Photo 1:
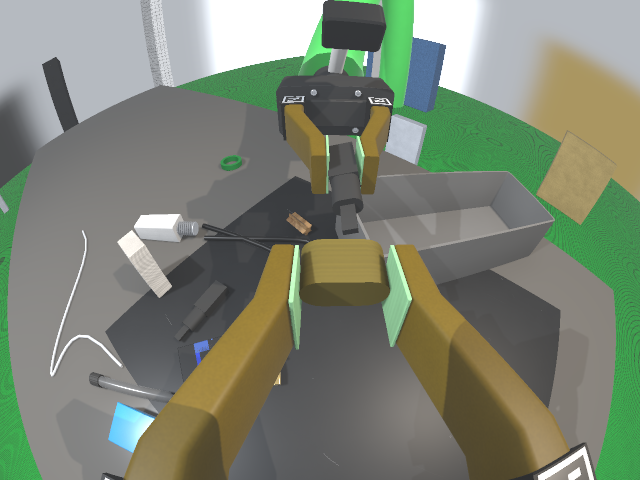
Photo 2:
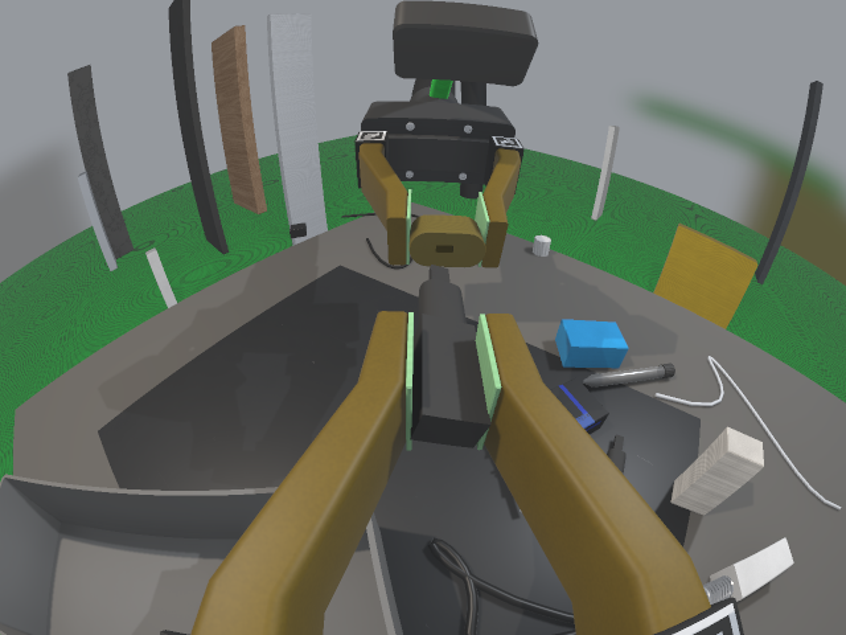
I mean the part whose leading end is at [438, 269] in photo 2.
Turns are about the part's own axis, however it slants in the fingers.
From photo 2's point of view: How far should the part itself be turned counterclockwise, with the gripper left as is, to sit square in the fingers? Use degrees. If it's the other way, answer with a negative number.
14.3

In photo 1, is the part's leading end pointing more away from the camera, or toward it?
toward

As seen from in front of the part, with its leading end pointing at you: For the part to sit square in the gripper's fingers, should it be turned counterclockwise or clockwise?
clockwise

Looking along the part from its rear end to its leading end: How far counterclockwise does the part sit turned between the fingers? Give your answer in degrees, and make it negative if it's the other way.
-14.3
